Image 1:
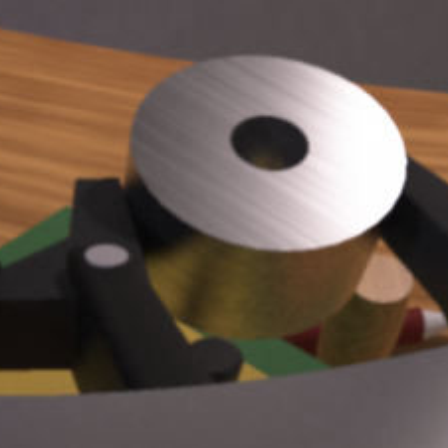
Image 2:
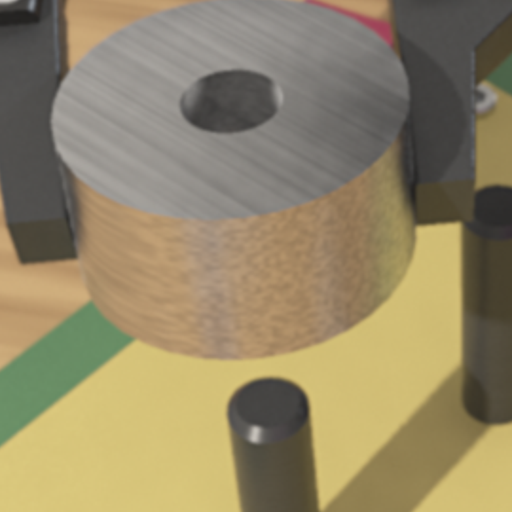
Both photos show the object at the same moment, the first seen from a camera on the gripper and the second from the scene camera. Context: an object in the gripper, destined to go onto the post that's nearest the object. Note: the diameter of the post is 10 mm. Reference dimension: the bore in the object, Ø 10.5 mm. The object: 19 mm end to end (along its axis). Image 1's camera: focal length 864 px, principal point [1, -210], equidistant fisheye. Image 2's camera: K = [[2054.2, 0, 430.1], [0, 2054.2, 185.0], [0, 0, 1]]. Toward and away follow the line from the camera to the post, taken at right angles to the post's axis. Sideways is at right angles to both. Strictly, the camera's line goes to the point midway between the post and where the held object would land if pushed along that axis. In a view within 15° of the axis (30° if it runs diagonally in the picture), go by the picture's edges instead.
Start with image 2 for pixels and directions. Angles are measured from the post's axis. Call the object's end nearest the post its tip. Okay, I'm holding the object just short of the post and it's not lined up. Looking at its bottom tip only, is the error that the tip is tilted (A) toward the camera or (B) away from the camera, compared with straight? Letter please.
A
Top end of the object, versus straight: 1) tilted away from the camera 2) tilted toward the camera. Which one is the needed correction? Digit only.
2
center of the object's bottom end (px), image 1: [243, 237]
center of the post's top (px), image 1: [214, 354]
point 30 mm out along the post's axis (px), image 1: [245, 228]
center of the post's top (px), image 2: [267, 402]
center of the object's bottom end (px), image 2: [248, 241]
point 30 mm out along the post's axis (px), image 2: [247, 229]
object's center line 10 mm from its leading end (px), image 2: [239, 170]
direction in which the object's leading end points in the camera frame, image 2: [0.03, 0.76, 0.65]
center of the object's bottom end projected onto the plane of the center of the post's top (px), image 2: [267, 402]
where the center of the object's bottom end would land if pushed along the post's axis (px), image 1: [214, 354]
